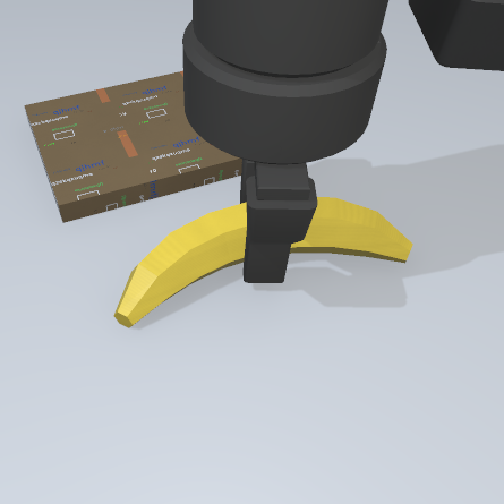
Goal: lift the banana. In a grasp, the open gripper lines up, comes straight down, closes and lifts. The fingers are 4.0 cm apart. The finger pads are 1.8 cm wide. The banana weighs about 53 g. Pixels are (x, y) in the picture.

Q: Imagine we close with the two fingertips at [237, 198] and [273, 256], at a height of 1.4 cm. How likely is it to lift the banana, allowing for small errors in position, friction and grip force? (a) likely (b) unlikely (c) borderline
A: c
